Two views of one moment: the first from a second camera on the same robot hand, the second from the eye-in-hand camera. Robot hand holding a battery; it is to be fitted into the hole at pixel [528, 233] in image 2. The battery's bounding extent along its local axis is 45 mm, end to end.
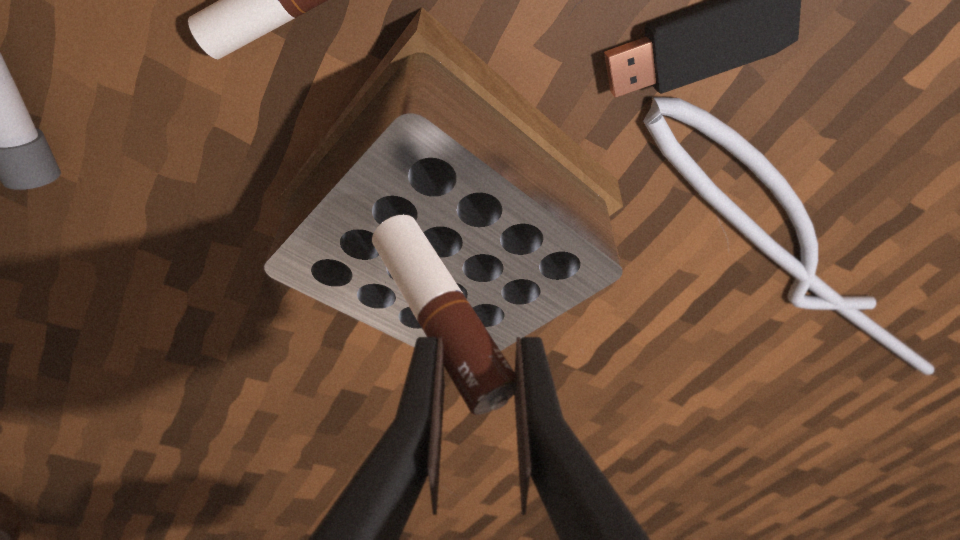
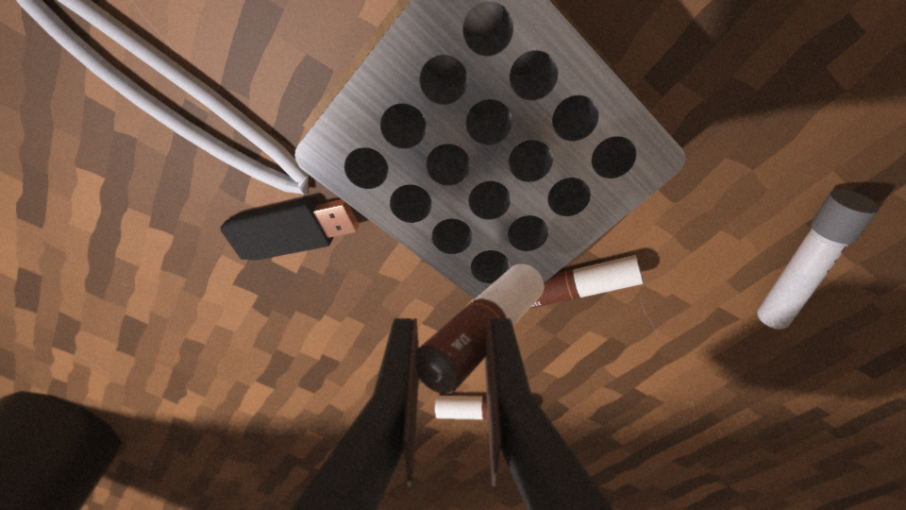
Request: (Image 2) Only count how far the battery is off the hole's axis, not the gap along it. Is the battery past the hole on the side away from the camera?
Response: Yes
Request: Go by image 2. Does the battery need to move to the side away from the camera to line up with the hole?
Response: No
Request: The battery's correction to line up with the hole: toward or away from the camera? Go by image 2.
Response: Toward
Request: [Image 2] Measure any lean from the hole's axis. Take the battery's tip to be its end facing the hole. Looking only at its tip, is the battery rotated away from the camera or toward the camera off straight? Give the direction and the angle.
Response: Away from the camera, 17°
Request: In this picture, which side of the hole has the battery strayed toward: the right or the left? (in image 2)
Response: It has strayed toward the left.
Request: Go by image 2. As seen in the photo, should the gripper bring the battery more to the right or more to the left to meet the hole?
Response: It should bring it more to the right.
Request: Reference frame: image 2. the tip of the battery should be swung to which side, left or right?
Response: left
